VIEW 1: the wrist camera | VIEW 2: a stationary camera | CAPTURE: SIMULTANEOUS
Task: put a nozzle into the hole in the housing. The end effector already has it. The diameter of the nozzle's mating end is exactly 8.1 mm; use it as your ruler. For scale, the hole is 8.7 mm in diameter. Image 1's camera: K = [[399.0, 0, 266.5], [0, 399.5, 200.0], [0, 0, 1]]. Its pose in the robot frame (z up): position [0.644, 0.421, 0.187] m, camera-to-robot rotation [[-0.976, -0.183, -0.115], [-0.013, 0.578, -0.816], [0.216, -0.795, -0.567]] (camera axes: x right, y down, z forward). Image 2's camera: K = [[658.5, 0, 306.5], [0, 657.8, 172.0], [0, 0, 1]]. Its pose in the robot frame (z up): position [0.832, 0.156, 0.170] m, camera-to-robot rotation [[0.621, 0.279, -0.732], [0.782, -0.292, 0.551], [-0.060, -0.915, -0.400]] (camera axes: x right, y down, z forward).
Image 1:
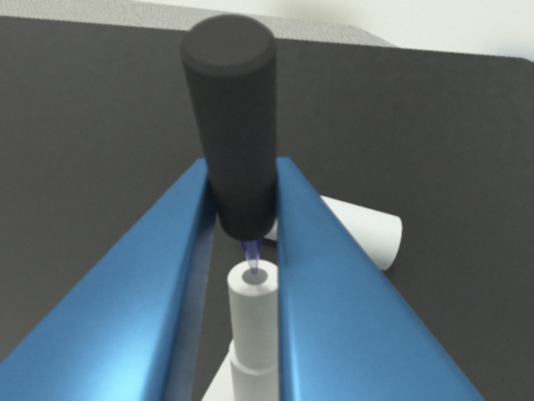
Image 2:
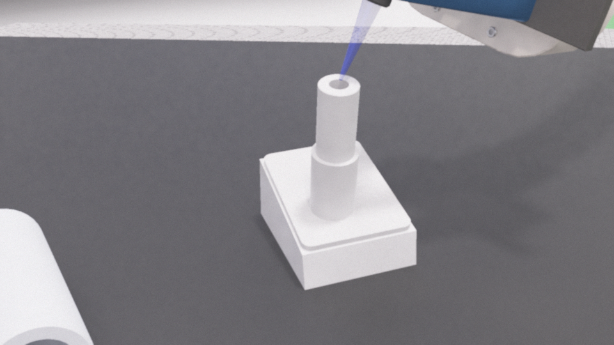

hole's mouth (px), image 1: (254,276)
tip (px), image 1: (254,272)
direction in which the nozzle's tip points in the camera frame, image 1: [0.02, 0.55, 0.83]
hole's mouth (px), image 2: (338,84)
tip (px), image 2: (340,79)
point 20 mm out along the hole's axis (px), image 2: (341,40)
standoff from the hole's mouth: 2.0 mm
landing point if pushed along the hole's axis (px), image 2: (340,83)
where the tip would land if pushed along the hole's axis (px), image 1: (254,277)

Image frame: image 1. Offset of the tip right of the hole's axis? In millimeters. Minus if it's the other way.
-0.1

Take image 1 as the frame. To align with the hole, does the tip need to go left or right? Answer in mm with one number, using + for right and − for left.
0.1

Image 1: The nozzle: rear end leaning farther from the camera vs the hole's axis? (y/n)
no

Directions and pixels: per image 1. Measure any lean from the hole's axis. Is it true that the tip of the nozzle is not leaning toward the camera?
Yes

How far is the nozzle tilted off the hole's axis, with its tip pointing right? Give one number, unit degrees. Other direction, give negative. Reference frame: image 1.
1

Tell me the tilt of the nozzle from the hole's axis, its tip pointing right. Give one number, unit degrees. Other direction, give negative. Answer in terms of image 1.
1

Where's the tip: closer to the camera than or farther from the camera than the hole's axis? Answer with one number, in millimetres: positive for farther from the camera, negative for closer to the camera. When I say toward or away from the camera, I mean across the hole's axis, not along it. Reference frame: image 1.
-0.6

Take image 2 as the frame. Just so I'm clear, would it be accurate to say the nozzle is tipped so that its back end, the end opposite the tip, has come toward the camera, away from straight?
No

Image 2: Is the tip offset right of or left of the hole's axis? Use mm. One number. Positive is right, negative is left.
0.5
